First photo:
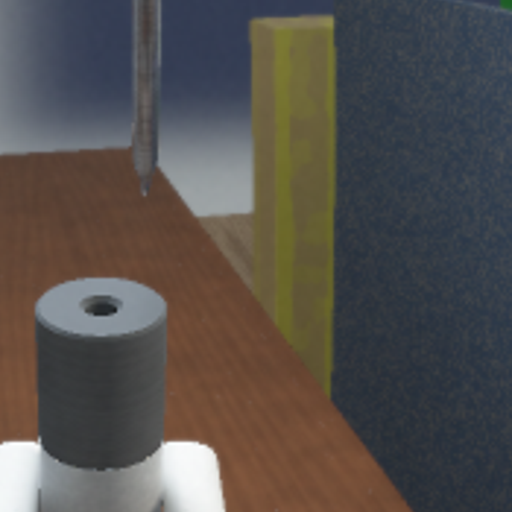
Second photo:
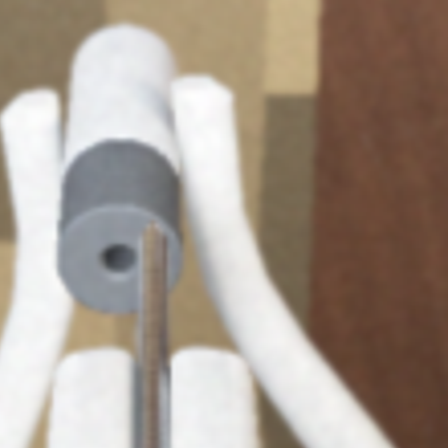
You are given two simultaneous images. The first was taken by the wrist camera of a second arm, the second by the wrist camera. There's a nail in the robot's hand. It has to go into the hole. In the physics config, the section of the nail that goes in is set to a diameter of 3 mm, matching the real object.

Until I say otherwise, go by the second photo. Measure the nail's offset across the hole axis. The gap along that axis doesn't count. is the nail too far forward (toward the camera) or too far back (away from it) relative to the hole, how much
too far forward, 10.4 mm
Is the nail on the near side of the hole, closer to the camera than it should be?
Yes
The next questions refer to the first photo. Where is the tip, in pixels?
(144, 194)
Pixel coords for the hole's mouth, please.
(101, 305)
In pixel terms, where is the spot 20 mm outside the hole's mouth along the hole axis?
(101, 130)
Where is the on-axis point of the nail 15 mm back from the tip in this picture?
(146, 66)
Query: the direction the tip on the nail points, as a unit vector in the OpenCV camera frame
[0.00, 0.95, 0.30]
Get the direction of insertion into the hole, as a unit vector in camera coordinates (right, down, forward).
[0.00, 0.95, 0.31]
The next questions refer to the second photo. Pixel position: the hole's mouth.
(118, 262)
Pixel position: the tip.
(153, 221)
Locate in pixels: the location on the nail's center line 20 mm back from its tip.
(153, 326)
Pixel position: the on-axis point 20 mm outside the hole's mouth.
(115, 364)
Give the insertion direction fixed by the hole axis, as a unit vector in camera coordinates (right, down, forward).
[0.02, -0.30, 0.95]
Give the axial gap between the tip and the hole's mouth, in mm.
8.8
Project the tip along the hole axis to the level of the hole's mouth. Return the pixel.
(153, 181)
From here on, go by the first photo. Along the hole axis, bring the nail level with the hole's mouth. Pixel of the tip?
(143, 265)
